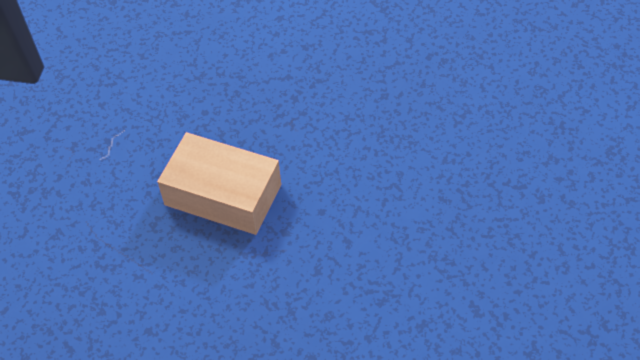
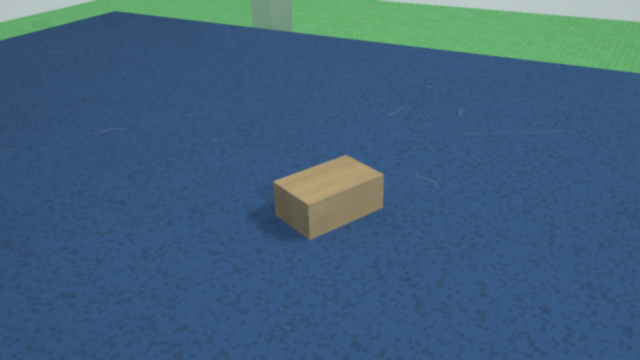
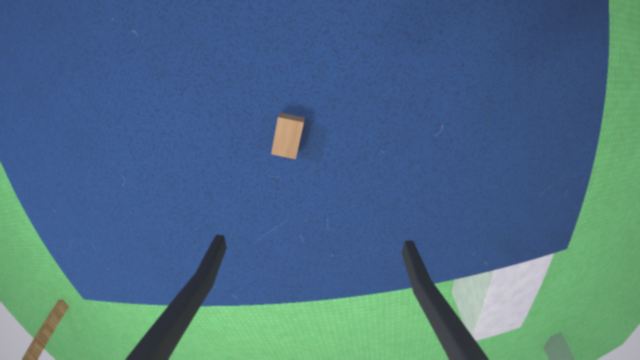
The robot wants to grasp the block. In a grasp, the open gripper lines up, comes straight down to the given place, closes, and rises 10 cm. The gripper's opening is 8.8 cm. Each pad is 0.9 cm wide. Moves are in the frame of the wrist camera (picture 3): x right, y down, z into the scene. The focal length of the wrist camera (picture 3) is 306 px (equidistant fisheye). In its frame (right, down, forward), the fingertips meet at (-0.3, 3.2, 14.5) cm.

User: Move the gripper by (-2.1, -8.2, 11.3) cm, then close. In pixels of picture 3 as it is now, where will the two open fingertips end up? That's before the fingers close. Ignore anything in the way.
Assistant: (242, 120) and (343, 123)

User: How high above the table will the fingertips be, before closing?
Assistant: 0.9 cm

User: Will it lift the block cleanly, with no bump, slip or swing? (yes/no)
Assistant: yes

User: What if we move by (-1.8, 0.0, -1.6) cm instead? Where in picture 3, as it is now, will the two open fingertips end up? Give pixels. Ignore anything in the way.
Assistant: (179, 246) and (373, 256)

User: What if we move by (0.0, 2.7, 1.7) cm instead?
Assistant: (237, 282) and (392, 287)
